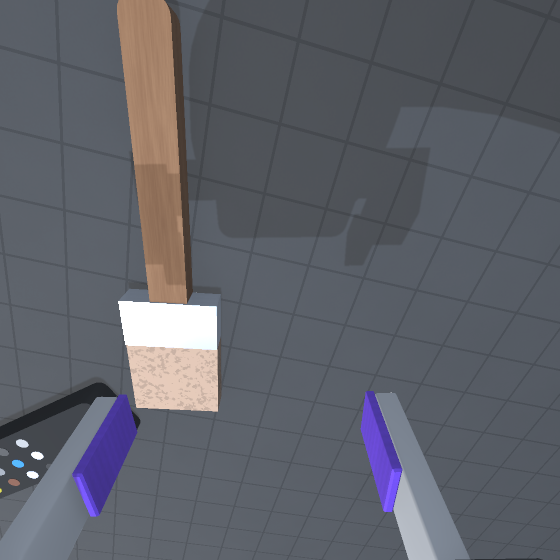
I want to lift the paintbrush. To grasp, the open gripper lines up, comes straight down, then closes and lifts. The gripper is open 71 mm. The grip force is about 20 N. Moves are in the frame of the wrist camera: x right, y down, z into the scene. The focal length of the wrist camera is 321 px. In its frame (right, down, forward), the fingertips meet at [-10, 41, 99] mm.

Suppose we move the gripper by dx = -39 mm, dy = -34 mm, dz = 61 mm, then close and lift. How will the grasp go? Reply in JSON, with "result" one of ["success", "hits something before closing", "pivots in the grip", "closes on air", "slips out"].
{"result": "success"}
